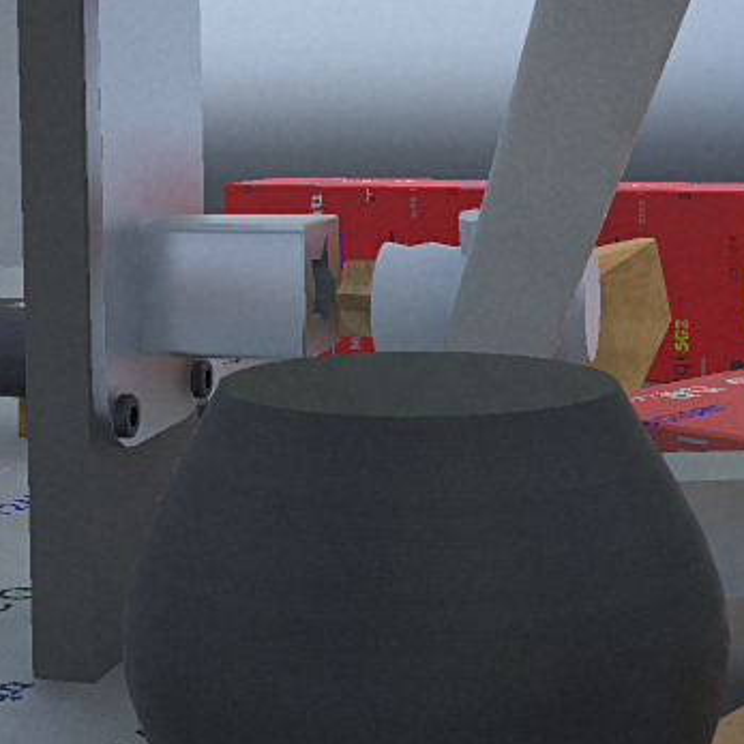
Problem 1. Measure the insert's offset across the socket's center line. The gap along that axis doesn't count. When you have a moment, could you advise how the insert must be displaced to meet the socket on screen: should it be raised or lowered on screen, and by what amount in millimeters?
Raised, 2 mm
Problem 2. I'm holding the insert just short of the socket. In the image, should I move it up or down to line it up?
up
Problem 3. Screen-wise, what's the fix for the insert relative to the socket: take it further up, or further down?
Take it further up on the screen.
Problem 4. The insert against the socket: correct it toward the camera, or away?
toward the camera
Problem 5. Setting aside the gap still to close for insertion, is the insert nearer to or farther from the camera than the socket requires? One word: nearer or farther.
farther
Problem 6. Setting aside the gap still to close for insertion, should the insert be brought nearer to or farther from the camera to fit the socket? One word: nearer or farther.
nearer
